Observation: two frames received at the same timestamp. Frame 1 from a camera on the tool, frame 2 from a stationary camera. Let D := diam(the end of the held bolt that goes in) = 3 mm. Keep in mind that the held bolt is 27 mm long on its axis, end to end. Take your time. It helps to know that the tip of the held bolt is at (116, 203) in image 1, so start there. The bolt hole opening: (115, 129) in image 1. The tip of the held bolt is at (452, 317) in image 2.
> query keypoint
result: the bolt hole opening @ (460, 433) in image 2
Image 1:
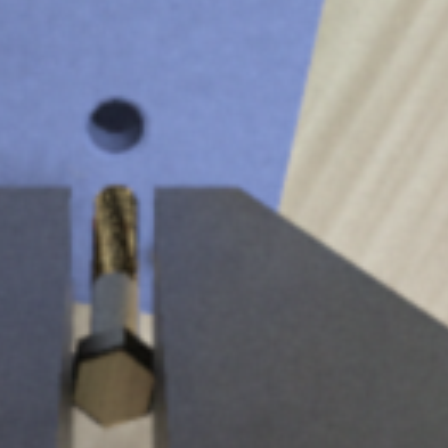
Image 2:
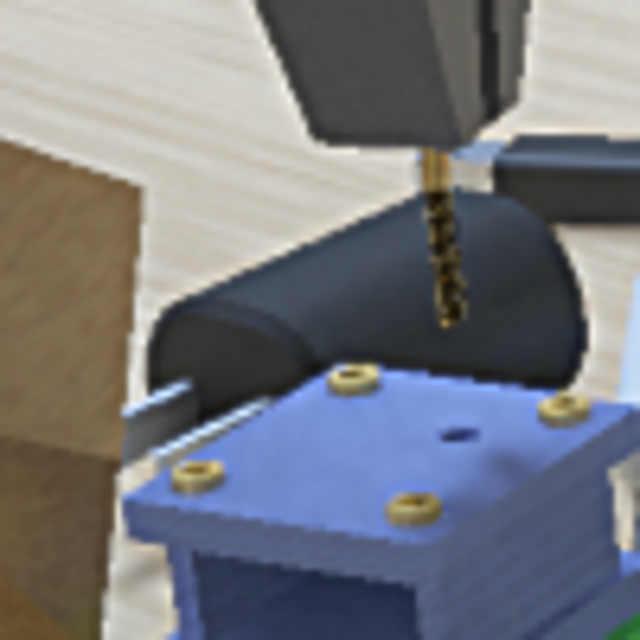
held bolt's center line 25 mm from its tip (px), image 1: (113, 372)
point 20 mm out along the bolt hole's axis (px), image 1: (116, 236)
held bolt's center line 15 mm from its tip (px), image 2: (437, 179)
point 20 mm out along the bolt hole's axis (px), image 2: (438, 251)
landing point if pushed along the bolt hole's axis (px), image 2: (466, 433)
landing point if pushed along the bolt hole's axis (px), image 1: (115, 137)

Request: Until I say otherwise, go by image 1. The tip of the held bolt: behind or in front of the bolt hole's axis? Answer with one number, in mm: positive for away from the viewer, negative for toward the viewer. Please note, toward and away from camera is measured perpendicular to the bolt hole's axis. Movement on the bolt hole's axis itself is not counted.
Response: 0.6

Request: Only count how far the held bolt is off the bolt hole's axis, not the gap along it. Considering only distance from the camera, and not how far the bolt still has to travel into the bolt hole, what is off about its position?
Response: It is too far from the camera

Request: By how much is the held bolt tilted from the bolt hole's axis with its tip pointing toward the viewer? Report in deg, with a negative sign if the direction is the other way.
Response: 1

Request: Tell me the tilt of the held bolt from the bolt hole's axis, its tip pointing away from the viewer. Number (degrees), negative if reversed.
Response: -1
